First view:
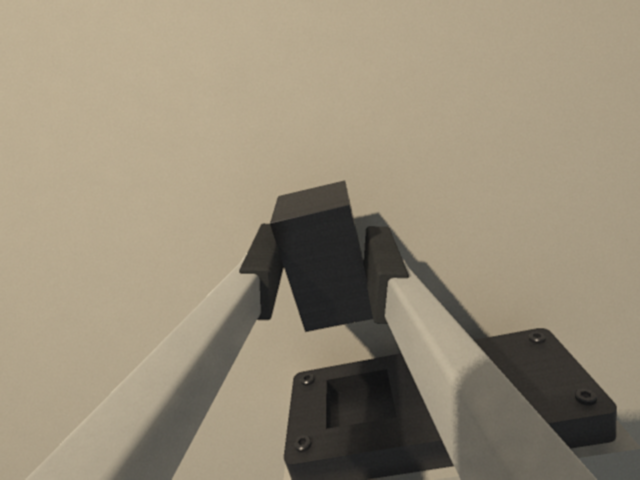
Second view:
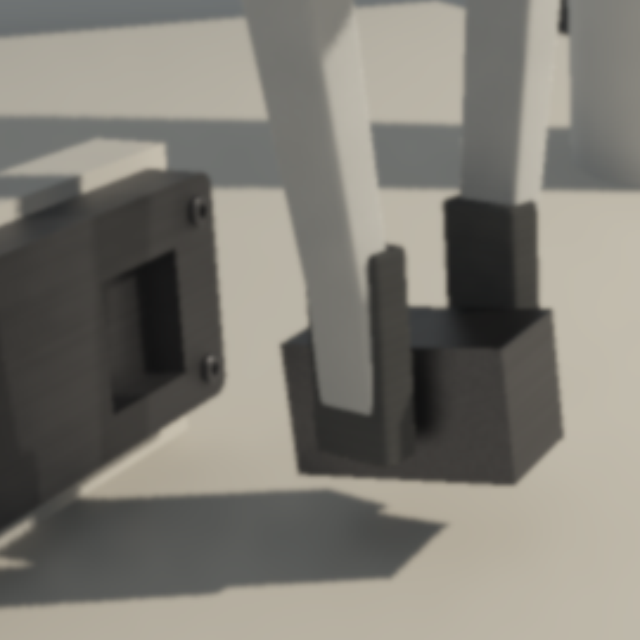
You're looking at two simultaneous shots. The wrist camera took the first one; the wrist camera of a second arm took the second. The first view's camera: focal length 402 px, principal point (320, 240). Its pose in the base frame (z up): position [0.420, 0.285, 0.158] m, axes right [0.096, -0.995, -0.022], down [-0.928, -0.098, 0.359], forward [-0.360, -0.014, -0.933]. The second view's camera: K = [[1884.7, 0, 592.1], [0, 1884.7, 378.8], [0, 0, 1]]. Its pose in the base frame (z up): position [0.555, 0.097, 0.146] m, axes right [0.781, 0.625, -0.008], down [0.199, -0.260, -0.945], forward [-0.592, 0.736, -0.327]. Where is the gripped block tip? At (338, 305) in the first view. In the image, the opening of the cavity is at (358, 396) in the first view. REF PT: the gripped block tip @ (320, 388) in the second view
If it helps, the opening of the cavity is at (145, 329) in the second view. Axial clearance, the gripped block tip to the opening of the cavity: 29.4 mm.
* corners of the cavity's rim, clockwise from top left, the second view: (100, 282), (175, 247), (186, 373), (113, 415)
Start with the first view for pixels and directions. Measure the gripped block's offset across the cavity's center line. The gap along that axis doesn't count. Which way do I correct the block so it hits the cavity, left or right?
left
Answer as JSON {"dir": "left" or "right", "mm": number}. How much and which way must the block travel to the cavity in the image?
{"dir": "left", "mm": 1}
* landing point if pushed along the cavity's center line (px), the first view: (358, 383)
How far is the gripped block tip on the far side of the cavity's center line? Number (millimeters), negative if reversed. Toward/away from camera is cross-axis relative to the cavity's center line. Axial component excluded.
6
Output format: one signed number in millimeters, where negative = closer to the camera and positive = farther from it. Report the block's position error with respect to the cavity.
6
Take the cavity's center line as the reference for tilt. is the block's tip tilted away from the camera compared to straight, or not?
yes
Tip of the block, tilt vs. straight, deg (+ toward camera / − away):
-4°
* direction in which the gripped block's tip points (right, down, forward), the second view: [-0.94, -0.03, 0.34]
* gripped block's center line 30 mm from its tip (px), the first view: (313, 213)
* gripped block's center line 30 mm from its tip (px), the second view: (508, 394)
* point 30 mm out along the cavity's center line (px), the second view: (323, 349)
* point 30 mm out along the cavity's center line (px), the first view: (336, 314)
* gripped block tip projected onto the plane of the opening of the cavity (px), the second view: (146, 368)
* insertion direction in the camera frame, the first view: [0.24, 0.91, 0.34]
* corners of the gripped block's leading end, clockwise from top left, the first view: (307, 293), (368, 280), (375, 318), (305, 332)
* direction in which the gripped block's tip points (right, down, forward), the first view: [0.24, 0.88, 0.42]
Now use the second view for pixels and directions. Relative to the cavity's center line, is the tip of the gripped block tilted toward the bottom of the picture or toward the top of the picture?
down
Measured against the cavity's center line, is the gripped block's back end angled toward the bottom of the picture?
no
